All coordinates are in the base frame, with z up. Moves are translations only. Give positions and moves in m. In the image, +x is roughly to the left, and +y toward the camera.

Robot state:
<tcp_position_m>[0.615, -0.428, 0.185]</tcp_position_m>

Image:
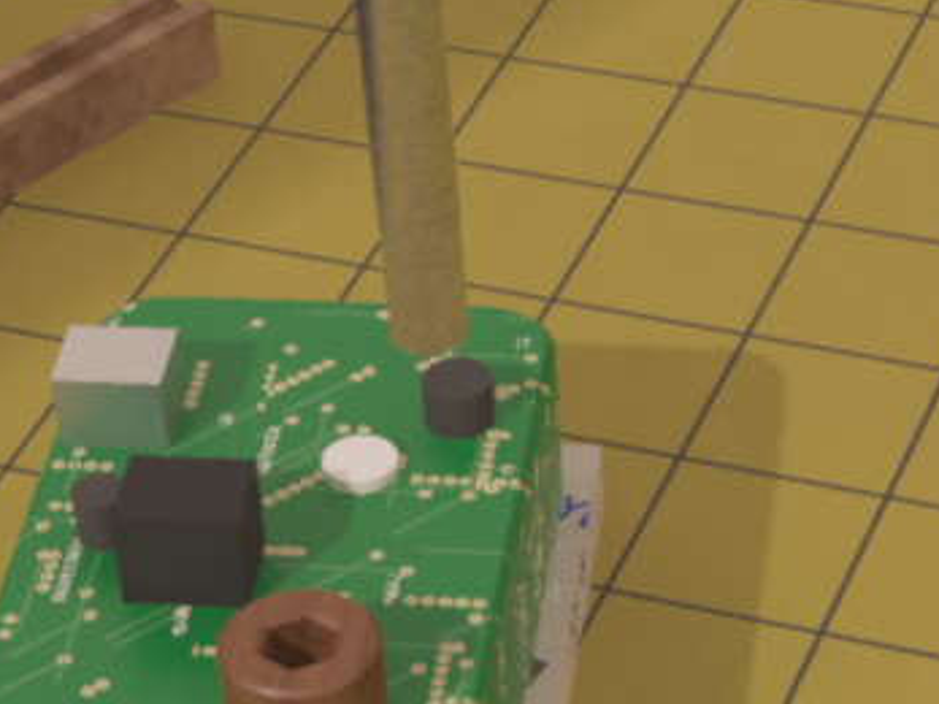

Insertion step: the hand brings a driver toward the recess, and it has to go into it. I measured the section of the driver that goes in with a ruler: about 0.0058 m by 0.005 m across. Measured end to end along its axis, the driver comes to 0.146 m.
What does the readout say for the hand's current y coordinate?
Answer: -0.428

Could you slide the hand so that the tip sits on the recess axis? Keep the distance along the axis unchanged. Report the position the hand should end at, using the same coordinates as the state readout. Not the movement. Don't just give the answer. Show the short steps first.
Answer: Now at [0.615, -0.428, 0.185]
Move by [0.011, 0.003, 0.000]
x: 0.615 + 0.011 = 0.626
y: -0.428 + 0.003 = -0.425
z: 0.185 + 0.000 = 0.185
Final answer: [0.626, -0.425, 0.185]
